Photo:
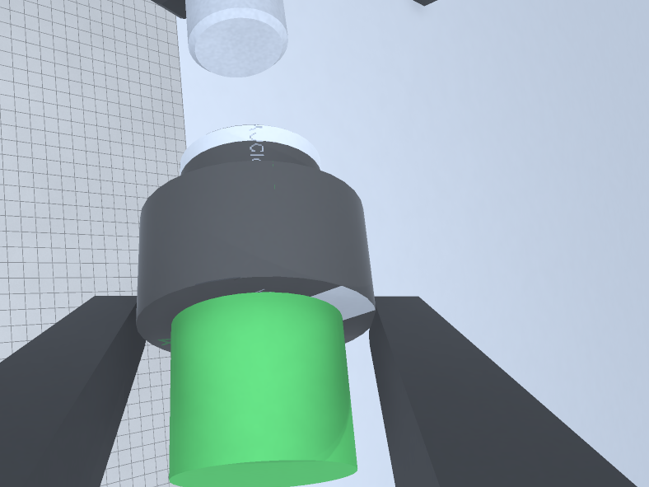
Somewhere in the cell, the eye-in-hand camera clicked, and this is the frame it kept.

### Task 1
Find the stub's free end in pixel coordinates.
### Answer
[239, 49]
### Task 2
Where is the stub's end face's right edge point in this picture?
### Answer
[282, 45]
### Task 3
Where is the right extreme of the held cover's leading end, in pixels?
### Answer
[320, 162]
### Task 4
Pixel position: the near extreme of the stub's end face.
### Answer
[235, 18]
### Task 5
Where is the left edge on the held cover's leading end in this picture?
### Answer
[180, 169]
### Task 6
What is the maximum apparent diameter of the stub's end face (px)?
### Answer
87 px
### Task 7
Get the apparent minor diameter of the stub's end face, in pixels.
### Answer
59 px
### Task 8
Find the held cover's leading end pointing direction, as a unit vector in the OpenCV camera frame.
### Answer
[-0.06, -0.90, 0.43]
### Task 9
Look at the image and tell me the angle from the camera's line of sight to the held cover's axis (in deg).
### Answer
56.4°
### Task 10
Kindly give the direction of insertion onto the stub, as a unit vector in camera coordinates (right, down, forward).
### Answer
[-0.11, -0.92, 0.39]
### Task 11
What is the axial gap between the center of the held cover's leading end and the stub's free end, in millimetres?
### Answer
24.4 mm
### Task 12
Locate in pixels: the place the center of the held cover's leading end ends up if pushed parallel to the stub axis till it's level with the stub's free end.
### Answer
[239, 49]
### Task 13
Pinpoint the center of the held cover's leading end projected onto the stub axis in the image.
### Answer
[250, 166]
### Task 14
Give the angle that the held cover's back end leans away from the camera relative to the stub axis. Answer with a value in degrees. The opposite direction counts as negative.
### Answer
-2.7
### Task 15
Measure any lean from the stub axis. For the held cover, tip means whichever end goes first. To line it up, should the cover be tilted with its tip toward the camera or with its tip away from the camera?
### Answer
Tilt it 2.7° with its tip toward the camera.
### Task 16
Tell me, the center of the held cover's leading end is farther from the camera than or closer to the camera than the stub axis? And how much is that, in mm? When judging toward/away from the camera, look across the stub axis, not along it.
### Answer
0.0 mm
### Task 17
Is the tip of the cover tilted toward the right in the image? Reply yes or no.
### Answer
yes
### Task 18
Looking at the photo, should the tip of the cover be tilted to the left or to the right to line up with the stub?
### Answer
To the left.
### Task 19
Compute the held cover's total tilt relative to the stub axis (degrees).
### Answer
3.8°
